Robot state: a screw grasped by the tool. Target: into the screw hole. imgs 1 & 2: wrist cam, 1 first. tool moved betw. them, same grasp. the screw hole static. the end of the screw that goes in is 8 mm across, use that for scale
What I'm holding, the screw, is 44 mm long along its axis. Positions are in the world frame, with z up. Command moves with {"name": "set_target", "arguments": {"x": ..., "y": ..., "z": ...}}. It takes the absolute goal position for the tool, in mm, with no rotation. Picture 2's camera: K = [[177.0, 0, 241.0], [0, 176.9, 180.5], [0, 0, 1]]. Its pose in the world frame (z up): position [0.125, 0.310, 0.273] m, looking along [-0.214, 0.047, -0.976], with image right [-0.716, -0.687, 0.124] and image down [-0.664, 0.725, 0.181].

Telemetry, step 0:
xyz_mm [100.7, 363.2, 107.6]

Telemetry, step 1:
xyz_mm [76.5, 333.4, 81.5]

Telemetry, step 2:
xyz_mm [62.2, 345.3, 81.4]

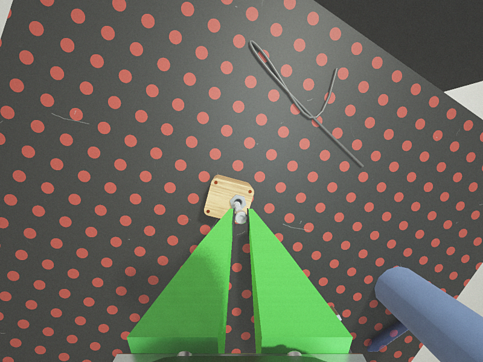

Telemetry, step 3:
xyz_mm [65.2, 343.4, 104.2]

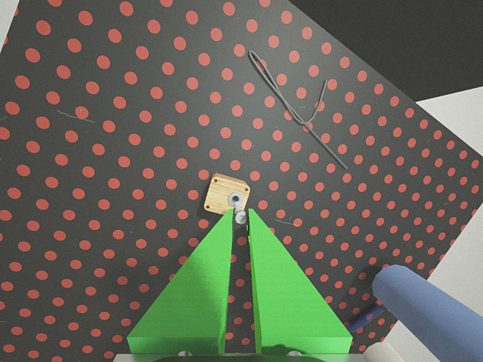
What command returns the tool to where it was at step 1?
{"name": "set_target", "arguments": {"x": 76.5, "y": 333.4, "z": 81.5}}
